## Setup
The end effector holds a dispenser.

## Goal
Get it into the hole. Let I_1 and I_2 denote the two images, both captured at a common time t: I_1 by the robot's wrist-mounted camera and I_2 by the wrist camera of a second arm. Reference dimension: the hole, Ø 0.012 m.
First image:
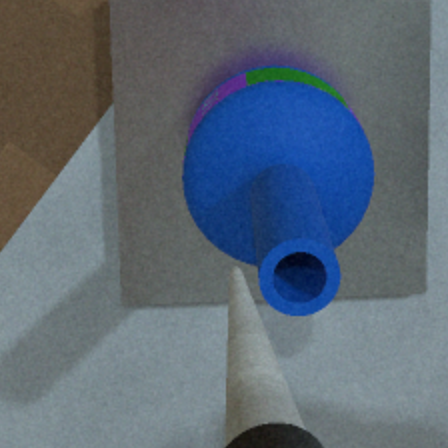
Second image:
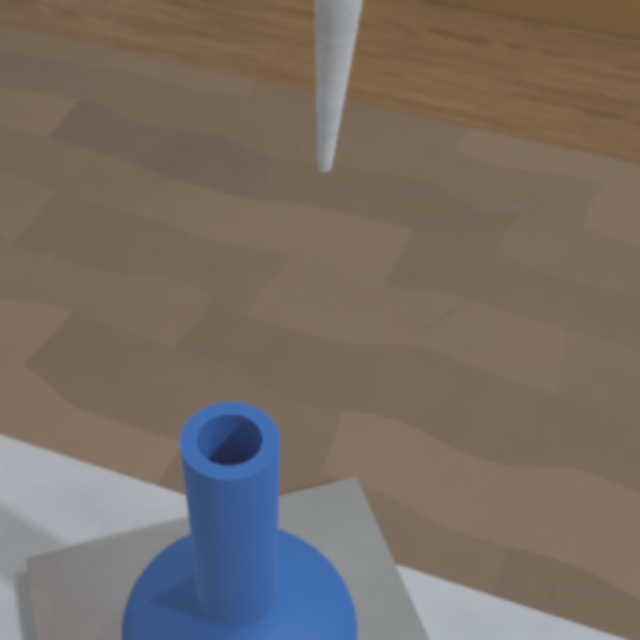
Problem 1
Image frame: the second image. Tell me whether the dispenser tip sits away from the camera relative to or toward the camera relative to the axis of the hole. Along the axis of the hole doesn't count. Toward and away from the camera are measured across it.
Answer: away
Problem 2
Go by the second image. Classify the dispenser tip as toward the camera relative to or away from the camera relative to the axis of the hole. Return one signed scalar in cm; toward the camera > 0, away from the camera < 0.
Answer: -2.00
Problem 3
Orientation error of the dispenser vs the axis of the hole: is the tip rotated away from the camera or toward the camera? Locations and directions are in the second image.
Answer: away
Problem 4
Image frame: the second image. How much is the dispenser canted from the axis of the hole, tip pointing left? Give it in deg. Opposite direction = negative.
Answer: 1
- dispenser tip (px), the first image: (235, 272)
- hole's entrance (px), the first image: (299, 277)
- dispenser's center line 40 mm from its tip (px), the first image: (259, 404)
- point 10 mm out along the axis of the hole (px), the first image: (304, 297)
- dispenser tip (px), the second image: (324, 167)
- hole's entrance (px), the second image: (229, 439)
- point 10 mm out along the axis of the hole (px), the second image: (227, 403)
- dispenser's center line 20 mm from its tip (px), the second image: (334, 48)
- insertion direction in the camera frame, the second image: [0.02, 0.64, 0.77]
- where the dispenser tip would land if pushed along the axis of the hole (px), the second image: (313, 359)
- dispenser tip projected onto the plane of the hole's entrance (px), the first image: (232, 188)
